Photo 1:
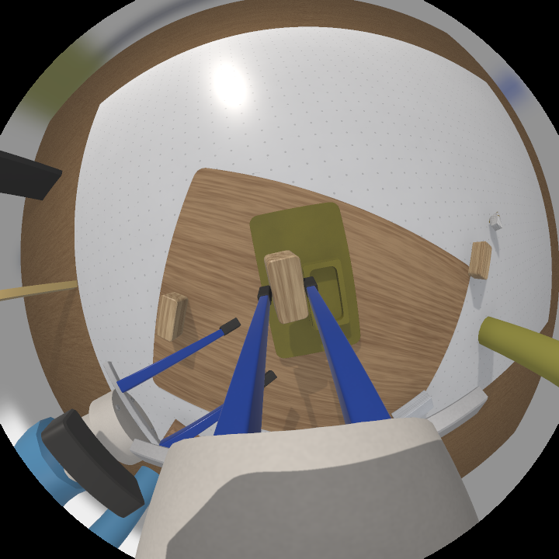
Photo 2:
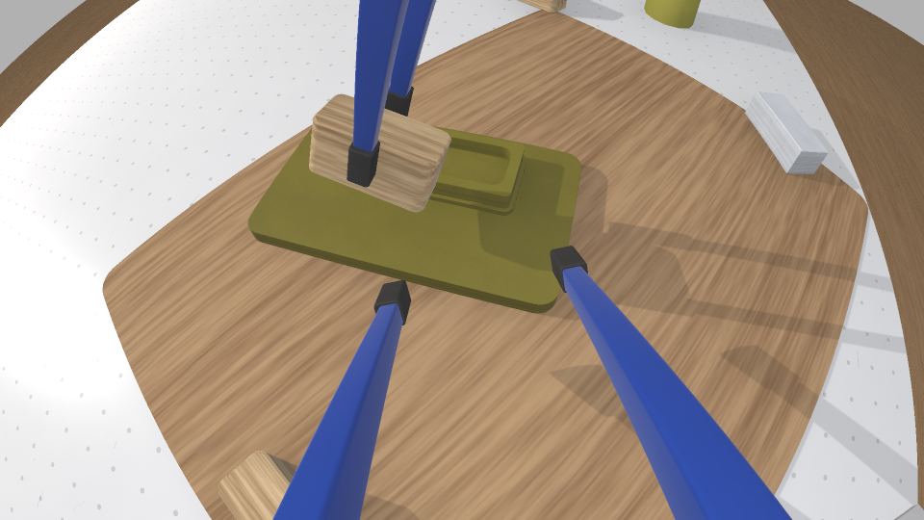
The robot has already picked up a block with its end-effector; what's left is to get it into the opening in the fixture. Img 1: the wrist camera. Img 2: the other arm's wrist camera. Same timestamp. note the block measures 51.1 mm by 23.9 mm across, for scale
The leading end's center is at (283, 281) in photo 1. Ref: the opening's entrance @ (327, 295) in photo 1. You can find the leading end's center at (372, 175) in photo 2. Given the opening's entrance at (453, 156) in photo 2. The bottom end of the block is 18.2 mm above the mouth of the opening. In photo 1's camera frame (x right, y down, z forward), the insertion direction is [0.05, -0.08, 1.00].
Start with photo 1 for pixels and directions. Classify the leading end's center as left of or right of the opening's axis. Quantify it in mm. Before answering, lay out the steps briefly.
Leading end at (283, 281), opening at (327, 295)
Gap along the axis ≈ 18.2 mm
Pushed straight in, it lands at (283, 279)
Its miss has a component of 44.1 px left
Scale that way ≈ 1.06 px/mm
Offset = 44.1 / 1.06 = 41.6 mm
Answer: 41.6 mm left
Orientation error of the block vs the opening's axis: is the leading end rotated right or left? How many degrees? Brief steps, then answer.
Leading end at (283, 281)
20 mm back along its center line: (287, 289)
If it were straight, that would be at (282, 283)
The difference has a component of 5.7 px right
At about 1.34 px/mm, that's 5.7 / 1.34 = 4.3 mm
Its tail end leans asin(4.3 / 20) = 12° that way, so its leading end points left
Answer: 12° left
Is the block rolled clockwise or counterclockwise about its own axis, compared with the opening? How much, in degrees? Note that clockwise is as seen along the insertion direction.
1° counterclockwise
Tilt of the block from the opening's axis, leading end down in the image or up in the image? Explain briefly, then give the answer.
Leading end at (283, 281)
20 mm back along its center line: (287, 289)
If it were straight, that would be at (282, 283)
The difference has a component of 5.8 px down in the image
At about 1.33 px/mm, that's 5.8 / 1.33 = 4.4 mm
Its tail end leans asin(4.4 / 20) = 13° that way, so its leading end points up in the image
Answer: up
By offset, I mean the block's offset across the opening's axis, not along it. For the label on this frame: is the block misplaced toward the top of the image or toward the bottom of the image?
Top
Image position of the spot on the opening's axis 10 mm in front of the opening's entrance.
(329, 297)
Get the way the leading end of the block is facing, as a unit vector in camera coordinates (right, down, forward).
[-0.16, -0.29, 0.94]
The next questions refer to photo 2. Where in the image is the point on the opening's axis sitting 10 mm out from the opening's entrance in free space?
(452, 140)
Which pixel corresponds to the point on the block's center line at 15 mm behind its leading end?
(378, 147)
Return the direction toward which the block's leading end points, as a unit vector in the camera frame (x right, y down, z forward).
[-0.29, 0.60, 0.75]
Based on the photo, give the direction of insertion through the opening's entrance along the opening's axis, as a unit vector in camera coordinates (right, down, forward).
[0.00, 0.55, 0.84]
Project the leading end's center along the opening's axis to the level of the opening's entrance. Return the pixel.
(379, 203)
